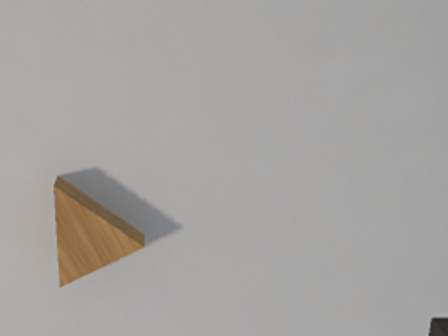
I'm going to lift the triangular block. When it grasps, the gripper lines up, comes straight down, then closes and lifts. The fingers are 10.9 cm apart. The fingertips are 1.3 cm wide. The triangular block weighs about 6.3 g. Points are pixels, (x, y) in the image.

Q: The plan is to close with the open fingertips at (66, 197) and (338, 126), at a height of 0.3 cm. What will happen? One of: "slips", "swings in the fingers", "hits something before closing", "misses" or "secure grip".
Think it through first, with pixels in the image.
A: Way in: a finger hits the triangular block at (67, 221).
Answer: hits something before closing
